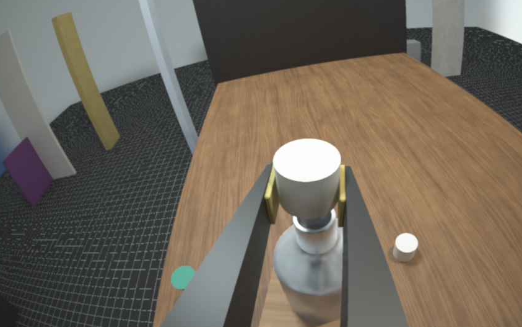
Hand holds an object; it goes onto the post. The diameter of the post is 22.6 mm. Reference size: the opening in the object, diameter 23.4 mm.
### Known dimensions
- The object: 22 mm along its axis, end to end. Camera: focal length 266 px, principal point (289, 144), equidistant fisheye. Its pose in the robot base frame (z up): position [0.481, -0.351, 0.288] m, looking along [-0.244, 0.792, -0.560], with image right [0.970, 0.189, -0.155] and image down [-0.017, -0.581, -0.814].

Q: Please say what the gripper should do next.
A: Swing the object's top 4 deg left, pivoting on its bottom. Move the object 1 mm right and 5 mm away from the camera. Then slide it straight on.
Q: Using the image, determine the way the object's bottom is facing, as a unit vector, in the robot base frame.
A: [-0.08, 0.00, -1.00]
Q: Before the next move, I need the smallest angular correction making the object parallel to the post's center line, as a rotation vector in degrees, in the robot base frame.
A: [0, -5, 0]
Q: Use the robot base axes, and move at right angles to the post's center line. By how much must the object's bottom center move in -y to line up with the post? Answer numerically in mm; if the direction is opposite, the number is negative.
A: -5
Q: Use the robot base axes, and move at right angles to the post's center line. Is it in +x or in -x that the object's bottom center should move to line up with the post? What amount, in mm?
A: 0 mm
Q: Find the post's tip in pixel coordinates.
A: (314, 215)
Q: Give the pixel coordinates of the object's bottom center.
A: (308, 196)
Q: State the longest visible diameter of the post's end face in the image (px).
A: 42 px
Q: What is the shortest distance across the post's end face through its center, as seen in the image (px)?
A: 32 px
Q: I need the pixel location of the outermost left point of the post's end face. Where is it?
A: (293, 218)
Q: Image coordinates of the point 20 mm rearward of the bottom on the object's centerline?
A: (307, 162)
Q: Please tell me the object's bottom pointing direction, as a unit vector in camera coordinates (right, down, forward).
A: [0.08, 0.81, 0.58]
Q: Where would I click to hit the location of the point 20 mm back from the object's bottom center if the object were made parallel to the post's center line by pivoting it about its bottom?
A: (303, 161)
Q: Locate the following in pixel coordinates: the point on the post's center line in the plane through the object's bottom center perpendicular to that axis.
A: (310, 188)
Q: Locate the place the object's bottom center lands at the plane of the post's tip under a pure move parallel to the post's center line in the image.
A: (312, 223)
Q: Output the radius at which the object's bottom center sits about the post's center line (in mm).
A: 5 mm
